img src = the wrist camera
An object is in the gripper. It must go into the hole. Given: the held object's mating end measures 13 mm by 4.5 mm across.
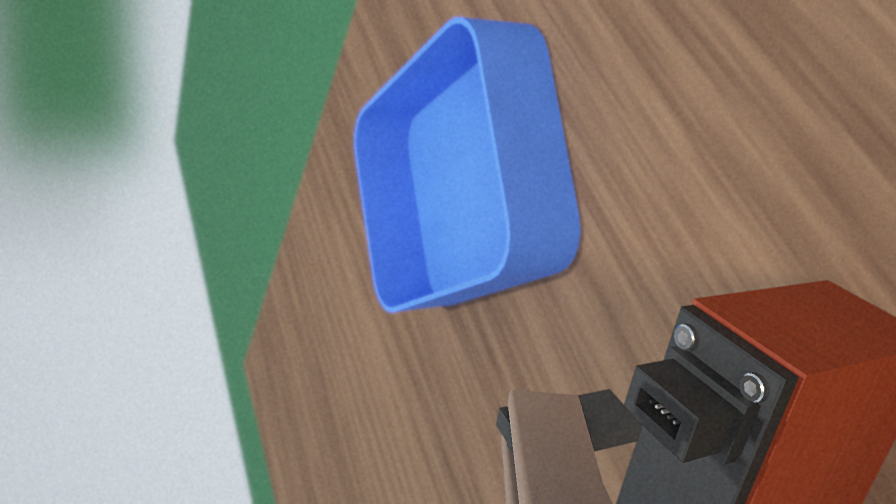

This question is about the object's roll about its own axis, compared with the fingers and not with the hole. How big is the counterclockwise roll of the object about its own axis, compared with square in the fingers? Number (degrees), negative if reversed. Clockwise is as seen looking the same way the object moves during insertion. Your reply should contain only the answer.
-1
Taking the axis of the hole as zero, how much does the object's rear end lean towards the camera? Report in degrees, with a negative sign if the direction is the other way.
-6
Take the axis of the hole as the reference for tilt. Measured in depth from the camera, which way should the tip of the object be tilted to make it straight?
Away from the camera
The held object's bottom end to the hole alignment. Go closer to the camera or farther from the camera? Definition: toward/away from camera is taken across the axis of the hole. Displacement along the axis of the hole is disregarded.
Closer
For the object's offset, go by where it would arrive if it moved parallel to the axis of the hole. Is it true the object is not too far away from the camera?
No
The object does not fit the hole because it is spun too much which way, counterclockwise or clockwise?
clockwise
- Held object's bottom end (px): (624, 414)
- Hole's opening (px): (657, 413)
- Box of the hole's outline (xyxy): [635, 387, 681, 440]
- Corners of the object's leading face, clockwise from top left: (610, 388), (644, 425), (639, 441), (606, 403)
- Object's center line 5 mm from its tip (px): (606, 418)
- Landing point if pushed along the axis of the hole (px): (651, 407)
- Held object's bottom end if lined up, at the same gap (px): (630, 419)
